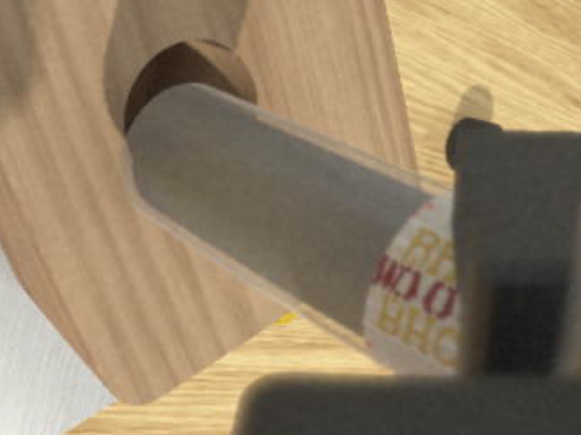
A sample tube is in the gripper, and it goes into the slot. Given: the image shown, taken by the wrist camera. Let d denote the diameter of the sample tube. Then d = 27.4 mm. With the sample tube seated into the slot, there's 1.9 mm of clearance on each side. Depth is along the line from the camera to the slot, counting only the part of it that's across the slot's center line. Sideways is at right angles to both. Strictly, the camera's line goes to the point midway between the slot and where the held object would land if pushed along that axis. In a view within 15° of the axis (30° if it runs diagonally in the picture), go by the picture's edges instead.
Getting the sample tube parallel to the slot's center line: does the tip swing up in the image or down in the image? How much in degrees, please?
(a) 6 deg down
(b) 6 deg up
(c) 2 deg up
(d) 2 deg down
d
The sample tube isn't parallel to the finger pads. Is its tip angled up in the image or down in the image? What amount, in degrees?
0 deg
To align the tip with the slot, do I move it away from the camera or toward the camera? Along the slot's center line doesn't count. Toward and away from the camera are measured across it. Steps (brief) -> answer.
Tip at (178, 151), slot at (194, 115)
Gap along the axis ≈ 8.7 mm
Pushed straight in, it lands at (158, 141)
Its miss has a component of 23.0 px toward the camera
Scale that way ≈ 4.29 px/mm
Offset = 23.0 / 4.29 = 5.4 mm
=> Away
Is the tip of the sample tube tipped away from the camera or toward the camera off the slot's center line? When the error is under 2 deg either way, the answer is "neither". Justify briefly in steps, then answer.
Tip at (178, 151)
50 mm back along its center line: (378, 256)
If it were straight, that would be at (347, 230)
The difference has a component of 43.3 px away from the camera
At about 4.83 px/mm, that's 43.3 / 4.83 = 9.0 mm
Its rear end leans asin(9.0 / 50) = 10° that way, so its tip points toward the camera
=> Toward
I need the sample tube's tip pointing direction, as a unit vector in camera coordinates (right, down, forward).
[-0.74, -0.29, 0.61]
